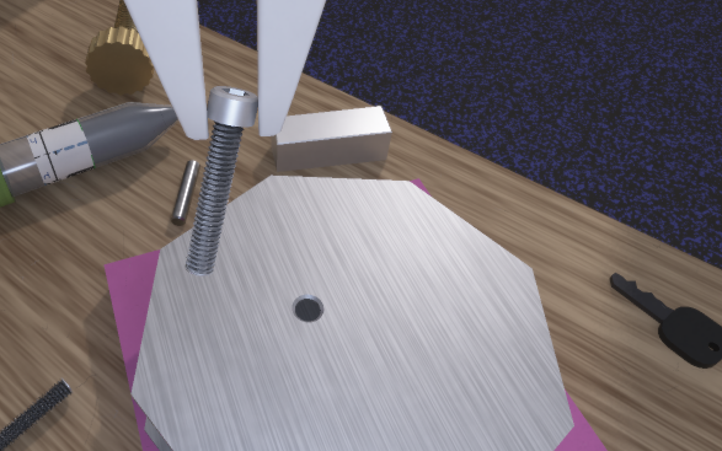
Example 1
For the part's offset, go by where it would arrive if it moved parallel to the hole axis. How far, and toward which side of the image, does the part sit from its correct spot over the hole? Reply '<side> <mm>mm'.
left 33mm

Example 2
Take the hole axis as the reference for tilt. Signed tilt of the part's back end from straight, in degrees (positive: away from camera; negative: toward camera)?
+29.8°

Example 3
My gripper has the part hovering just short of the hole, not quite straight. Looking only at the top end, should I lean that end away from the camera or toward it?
Toward the camera.

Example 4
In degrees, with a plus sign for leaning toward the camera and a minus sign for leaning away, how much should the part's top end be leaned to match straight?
+29.8°

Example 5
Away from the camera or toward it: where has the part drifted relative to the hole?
Toward it

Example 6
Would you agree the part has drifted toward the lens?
Yes

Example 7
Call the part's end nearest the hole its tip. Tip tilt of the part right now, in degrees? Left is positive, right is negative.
+12.9°
